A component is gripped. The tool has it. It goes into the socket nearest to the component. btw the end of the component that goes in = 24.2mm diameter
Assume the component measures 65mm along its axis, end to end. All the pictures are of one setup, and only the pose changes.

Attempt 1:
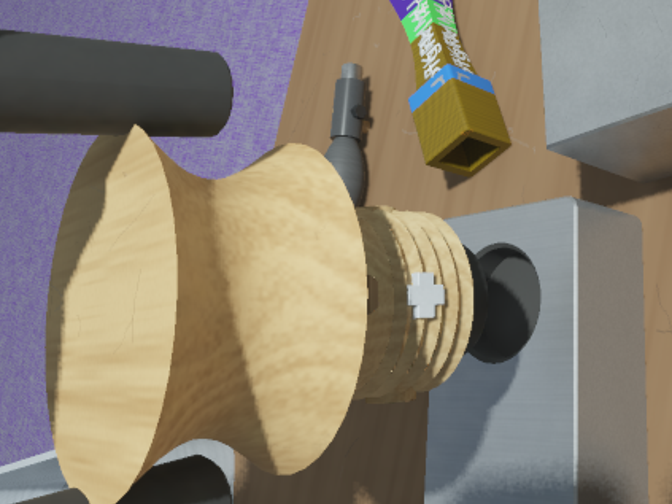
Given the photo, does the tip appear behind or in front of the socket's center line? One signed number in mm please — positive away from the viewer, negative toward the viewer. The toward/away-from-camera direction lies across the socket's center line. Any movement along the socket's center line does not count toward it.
-9.0

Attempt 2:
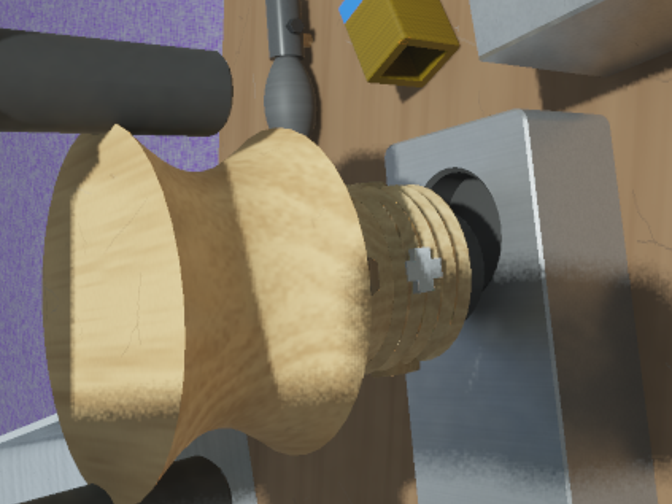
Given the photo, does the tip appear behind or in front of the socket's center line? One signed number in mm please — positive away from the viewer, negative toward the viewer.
1.1
